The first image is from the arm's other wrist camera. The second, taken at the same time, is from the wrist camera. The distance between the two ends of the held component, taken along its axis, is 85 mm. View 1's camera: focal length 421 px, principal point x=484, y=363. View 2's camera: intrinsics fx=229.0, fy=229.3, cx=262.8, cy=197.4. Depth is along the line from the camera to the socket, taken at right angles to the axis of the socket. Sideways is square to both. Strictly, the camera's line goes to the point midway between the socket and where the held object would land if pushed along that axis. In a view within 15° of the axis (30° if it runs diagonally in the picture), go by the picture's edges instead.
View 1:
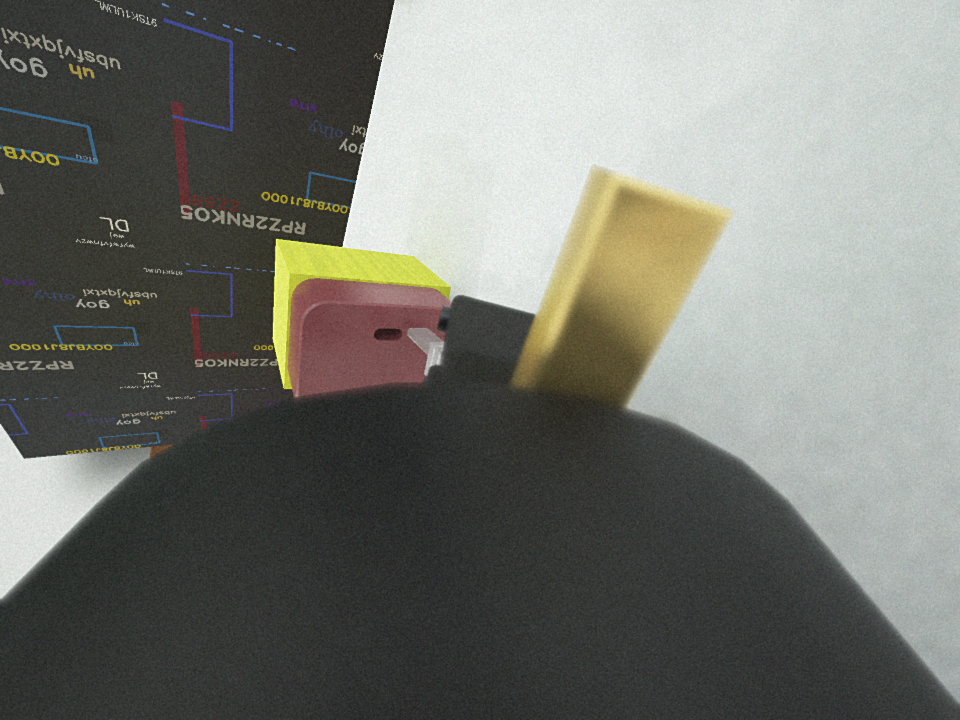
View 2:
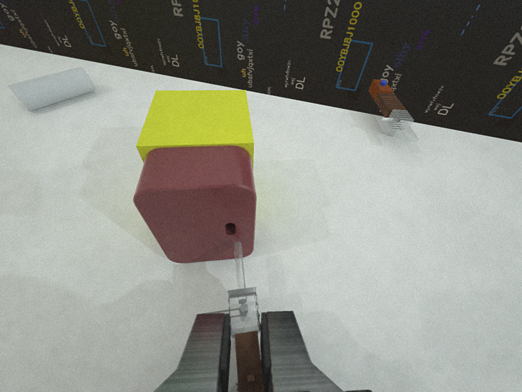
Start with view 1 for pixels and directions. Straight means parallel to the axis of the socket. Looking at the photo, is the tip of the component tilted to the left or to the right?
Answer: To the left.

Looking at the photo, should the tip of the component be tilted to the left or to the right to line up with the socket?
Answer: To the right.

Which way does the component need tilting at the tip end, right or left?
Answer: Right

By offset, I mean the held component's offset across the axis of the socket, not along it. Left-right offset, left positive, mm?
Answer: -8 mm

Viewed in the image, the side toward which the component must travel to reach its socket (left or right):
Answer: Left
